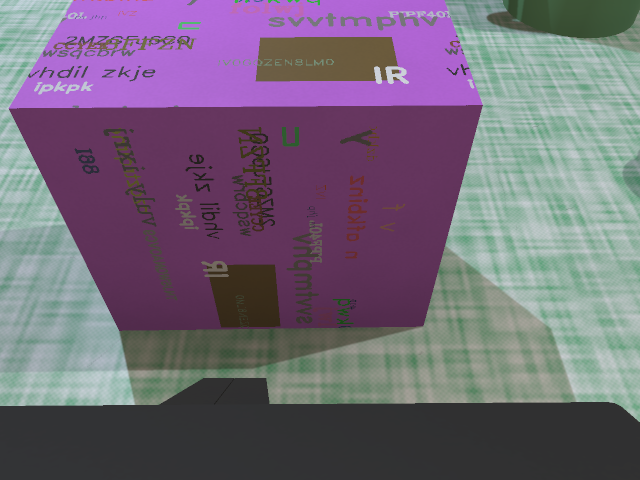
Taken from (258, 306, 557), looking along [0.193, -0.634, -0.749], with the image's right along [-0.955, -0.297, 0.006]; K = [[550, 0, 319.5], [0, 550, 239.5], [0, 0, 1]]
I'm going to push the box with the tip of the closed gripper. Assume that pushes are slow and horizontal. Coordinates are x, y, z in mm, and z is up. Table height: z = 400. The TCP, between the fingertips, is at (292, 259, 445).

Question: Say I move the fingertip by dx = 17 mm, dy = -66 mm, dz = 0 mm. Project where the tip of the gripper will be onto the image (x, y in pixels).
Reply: (269, 181)

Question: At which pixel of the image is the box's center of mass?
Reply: (266, 176)

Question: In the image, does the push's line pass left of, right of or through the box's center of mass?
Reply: Through it

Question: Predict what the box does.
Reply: It slides along with almost no turn.

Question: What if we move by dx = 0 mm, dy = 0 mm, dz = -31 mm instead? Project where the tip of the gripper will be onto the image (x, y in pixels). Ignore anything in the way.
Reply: (248, 445)

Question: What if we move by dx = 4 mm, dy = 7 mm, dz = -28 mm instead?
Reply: (223, 462)

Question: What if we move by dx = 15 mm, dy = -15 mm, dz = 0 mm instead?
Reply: (203, 317)

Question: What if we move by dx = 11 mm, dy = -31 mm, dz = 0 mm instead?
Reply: (244, 273)
